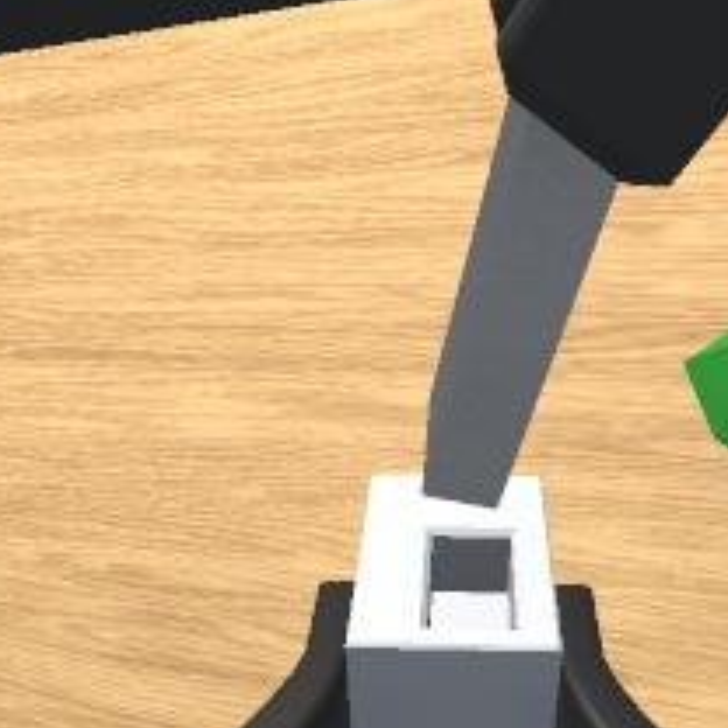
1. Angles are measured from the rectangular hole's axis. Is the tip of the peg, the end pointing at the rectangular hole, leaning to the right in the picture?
No

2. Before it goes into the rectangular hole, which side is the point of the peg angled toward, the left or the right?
It's angled toward the left.

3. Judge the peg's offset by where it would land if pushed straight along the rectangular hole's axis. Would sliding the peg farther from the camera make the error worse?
No

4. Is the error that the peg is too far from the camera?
No

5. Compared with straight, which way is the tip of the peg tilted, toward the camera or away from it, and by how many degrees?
Away from the camera, 11°

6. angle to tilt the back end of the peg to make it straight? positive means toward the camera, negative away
-11°

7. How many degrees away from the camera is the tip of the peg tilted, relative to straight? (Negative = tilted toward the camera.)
11°

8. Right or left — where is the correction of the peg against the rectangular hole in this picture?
Right

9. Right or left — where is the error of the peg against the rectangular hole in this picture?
Left
